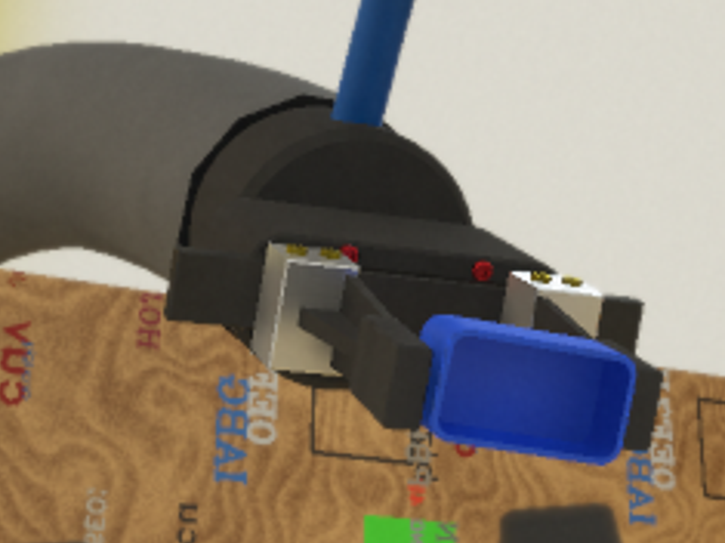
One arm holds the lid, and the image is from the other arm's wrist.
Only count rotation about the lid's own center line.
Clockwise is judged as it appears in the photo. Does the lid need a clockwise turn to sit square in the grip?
No
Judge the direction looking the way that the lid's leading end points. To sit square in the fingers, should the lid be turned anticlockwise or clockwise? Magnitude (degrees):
Clockwise, 4°
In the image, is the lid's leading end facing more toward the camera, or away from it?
Toward
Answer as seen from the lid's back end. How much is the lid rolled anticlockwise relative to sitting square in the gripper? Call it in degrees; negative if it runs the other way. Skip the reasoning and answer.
4
